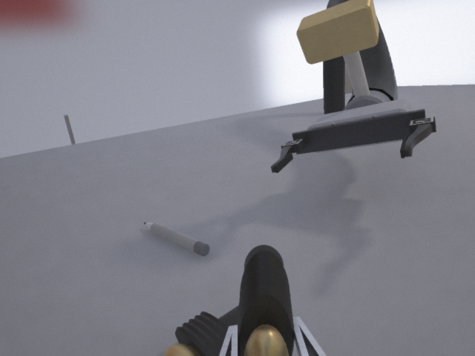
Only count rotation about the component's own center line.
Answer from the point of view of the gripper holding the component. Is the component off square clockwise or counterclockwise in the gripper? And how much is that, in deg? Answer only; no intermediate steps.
clockwise, 6°
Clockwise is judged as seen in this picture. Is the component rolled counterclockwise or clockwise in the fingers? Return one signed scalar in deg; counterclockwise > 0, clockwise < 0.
-6
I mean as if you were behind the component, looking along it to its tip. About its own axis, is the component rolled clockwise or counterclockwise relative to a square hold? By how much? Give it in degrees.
clockwise, 6°
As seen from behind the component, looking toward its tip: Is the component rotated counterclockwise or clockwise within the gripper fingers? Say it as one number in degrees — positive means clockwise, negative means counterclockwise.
6
